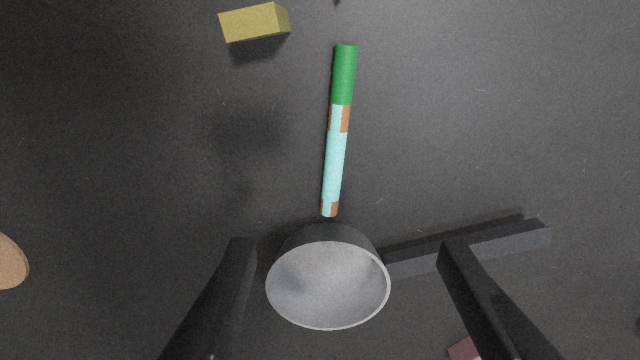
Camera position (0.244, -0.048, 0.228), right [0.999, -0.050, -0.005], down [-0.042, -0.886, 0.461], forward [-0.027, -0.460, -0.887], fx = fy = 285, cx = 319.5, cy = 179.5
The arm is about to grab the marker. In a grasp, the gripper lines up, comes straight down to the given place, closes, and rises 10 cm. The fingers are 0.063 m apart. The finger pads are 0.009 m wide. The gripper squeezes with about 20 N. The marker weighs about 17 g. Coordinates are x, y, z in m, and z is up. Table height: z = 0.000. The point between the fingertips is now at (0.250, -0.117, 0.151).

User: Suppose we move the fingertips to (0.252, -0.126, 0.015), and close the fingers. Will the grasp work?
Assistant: No.
